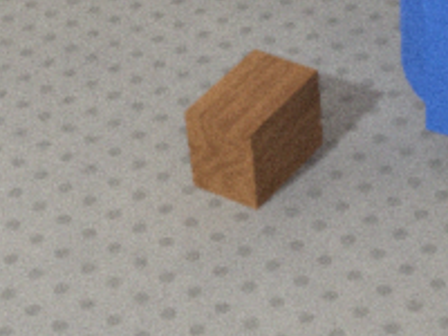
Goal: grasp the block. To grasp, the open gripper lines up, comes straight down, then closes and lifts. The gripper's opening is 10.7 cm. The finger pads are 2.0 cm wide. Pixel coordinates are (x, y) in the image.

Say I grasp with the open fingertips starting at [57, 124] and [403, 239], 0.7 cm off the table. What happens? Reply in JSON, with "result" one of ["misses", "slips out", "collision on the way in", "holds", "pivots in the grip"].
{"result": "holds"}
